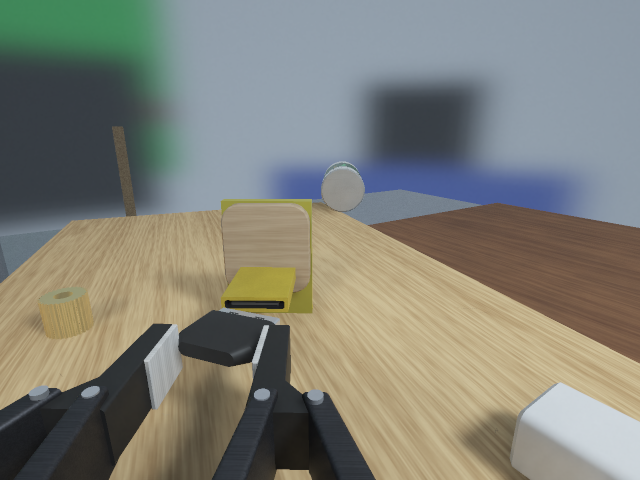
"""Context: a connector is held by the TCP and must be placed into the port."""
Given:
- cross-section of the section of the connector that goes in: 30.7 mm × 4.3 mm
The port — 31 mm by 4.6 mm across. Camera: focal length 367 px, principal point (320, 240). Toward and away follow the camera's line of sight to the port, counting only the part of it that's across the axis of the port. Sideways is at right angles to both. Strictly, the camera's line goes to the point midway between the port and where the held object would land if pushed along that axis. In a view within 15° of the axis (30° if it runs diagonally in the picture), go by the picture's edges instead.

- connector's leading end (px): (250, 316)
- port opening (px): (254, 304)
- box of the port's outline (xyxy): [224, 300, 284, 308]
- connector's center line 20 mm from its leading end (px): (225, 337)
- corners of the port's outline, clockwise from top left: (224, 300), (284, 300), (284, 308), (225, 308)
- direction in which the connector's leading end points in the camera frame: [0.35, -0.25, 0.90]
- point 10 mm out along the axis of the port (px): (250, 313)
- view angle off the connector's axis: 41°
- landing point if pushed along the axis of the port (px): (258, 298)
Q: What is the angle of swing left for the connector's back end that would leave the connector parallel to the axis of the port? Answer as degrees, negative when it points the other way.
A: -18
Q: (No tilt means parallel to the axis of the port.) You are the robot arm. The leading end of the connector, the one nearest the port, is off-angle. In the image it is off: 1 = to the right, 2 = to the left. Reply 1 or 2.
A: 1
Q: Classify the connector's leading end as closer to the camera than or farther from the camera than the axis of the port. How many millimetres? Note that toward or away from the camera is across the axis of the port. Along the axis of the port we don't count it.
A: 4.2 mm closer
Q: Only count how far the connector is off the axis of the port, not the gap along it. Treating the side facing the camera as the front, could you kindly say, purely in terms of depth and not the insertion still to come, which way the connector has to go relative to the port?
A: Toward the back
